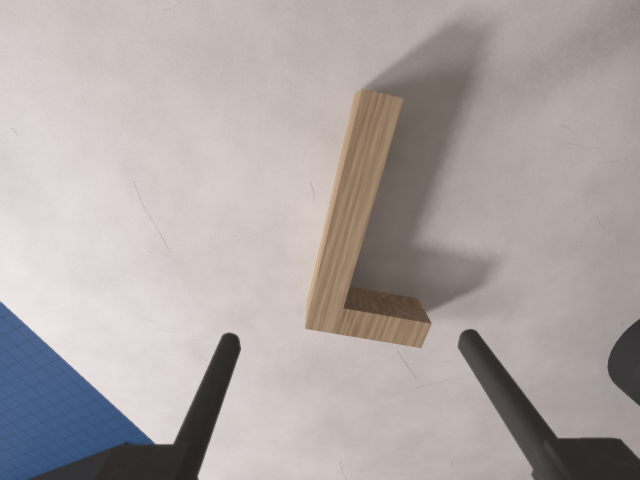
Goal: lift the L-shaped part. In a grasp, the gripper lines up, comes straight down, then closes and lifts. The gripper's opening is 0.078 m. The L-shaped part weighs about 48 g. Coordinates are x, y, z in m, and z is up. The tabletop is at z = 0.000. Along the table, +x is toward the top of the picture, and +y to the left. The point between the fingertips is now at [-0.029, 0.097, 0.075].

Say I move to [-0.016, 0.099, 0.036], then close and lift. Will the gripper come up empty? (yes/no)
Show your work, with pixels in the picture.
Open fingertips: [256, 260] and [422, 258]
Their height above the table: 0.036 m
Way in: clear.
Between the pads: nothing. They close 0.011 m short of it.
Answer: yes
